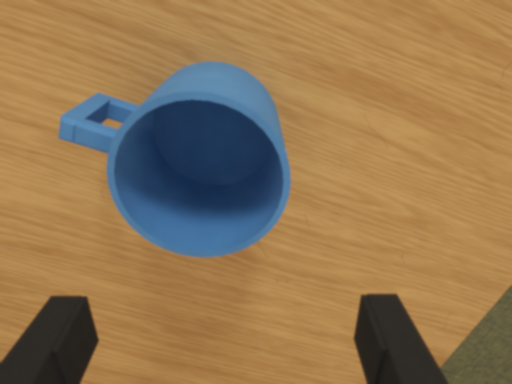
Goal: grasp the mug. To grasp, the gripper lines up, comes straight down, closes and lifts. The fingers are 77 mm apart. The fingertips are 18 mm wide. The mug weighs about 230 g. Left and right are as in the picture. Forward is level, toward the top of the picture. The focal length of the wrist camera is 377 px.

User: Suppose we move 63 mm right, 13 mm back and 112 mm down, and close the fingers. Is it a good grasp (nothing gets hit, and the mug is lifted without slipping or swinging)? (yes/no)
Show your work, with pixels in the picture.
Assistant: Open fingertips: [281, 185] and [415, 185]
Their height above the table: 51 mm
Way in: a finger hits the mug at [284, 209].
Answer: no

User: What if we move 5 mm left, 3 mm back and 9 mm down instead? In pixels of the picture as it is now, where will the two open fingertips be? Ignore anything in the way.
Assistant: [89, 303] and [331, 302]

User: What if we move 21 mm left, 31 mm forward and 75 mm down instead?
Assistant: [96, 133] and [275, 132]

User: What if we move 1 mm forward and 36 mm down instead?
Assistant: [129, 244] and [333, 243]

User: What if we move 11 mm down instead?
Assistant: [107, 292] and [349, 291]

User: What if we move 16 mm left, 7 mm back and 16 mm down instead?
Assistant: [67, 298] and [295, 296]
